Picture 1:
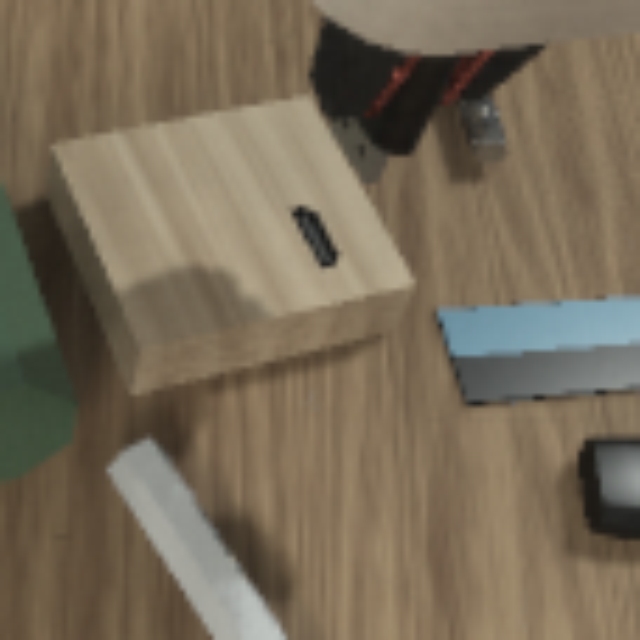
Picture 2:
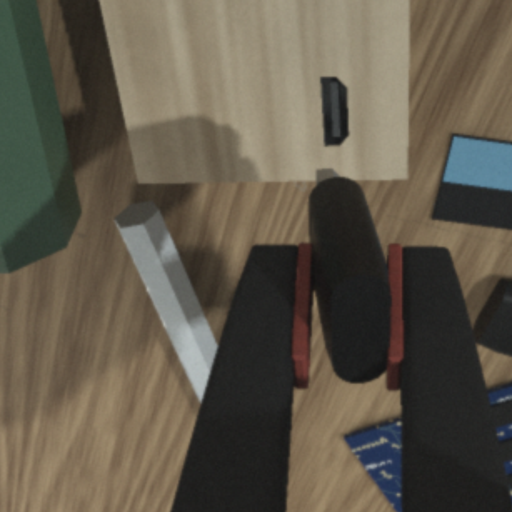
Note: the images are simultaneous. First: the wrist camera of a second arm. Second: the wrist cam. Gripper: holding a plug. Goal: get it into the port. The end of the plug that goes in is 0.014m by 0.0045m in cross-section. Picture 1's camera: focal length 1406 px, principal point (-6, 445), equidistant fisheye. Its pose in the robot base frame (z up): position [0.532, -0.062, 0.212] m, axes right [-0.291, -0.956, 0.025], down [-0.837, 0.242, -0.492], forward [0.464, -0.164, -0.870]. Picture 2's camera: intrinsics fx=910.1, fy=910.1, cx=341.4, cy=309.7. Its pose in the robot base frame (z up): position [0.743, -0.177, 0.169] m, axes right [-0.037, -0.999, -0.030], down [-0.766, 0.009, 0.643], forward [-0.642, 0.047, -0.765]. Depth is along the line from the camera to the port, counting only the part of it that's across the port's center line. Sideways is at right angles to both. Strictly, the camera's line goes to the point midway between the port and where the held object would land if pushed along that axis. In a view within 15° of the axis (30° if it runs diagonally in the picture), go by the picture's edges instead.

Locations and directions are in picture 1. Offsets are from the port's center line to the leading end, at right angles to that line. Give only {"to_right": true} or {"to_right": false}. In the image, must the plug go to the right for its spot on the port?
{"to_right": false}

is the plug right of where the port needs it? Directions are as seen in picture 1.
yes

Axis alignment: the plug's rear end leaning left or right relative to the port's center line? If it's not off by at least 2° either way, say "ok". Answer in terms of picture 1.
right

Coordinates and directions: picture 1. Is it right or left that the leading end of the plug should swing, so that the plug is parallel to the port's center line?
right

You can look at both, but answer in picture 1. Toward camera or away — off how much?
3 mm toward the camera.

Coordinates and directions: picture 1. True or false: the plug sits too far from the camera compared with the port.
False

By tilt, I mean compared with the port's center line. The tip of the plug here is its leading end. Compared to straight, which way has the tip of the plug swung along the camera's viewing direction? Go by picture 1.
Toward the camera
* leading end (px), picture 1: (356, 156)
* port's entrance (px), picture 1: (316, 235)
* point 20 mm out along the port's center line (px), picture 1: (340, 165)
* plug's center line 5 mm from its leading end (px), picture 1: (366, 134)
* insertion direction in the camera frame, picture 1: [-0.03, 0.49, 0.87]
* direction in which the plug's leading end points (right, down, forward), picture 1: [-0.16, 0.59, 0.79]
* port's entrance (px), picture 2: (335, 112)
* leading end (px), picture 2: (329, 205)
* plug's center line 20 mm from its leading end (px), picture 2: (345, 269)
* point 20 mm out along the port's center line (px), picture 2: (331, 168)
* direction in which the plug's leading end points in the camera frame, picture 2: [-0.13, -0.57, 0.81]
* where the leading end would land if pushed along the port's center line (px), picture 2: (335, 128)
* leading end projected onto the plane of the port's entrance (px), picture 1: (323, 250)
